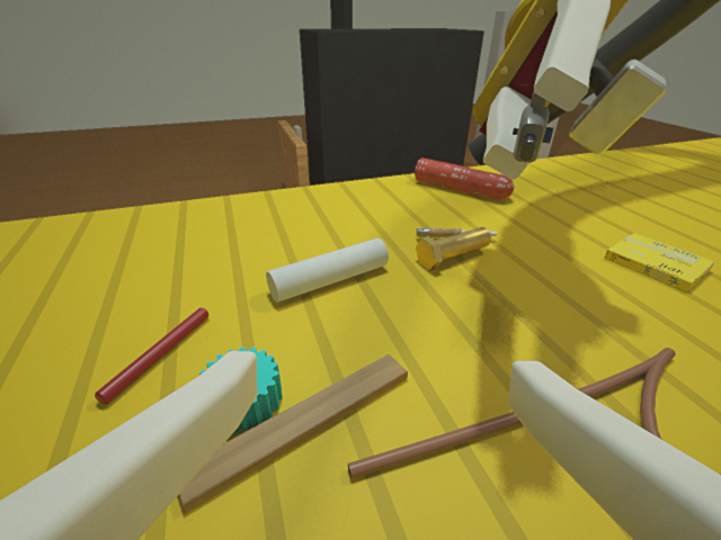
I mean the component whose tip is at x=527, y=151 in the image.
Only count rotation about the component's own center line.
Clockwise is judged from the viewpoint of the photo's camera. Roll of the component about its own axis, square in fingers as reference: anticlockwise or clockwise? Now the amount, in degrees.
Anticlockwise, 24°
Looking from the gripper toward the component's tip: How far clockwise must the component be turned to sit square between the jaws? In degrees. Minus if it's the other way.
-24
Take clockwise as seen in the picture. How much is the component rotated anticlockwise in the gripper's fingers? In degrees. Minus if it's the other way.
24
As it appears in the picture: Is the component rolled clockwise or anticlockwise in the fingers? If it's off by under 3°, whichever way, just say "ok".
Anticlockwise
